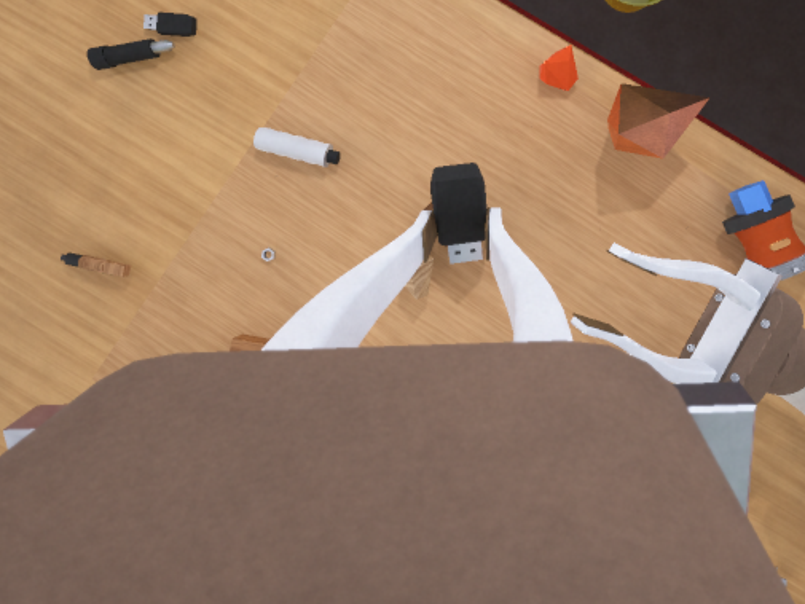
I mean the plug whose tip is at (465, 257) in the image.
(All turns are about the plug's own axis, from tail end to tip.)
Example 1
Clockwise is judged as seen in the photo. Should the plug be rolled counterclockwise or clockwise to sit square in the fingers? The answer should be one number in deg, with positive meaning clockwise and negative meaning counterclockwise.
8
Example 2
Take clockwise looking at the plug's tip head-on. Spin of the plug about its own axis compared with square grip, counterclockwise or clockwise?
Clockwise
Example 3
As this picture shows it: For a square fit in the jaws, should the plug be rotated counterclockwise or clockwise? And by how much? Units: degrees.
Clockwise, 8 deg
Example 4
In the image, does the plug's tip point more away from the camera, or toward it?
Away
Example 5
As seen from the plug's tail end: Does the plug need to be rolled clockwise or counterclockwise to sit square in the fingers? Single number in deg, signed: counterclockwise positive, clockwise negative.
-8
